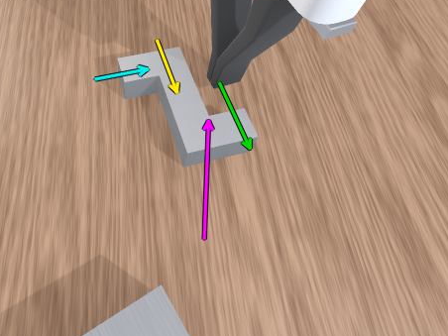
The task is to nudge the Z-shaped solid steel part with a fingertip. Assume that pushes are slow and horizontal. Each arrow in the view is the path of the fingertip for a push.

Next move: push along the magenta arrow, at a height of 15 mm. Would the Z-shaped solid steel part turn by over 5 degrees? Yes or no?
Yes
